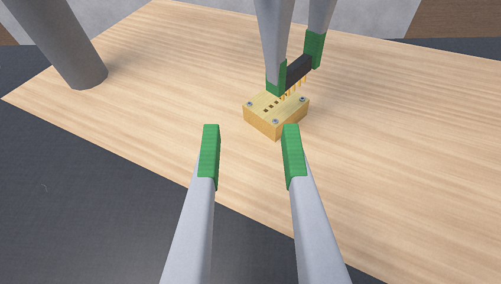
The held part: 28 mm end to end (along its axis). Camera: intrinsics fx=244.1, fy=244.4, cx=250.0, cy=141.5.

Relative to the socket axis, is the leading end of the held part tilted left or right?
Right

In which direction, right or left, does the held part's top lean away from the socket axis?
Left

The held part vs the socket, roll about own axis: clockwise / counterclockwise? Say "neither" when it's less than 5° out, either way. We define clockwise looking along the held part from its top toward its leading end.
neither

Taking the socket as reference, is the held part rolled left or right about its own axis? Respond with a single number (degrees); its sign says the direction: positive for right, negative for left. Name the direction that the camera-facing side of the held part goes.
0.0
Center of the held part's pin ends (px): (293, 90)
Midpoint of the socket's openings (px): (276, 101)
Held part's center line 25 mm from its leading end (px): (293, 68)
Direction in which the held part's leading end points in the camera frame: [0.15, 0.60, 0.78]
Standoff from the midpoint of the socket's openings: 17.5 mm
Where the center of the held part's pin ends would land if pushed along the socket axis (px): (292, 103)
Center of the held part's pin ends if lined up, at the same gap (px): (277, 88)
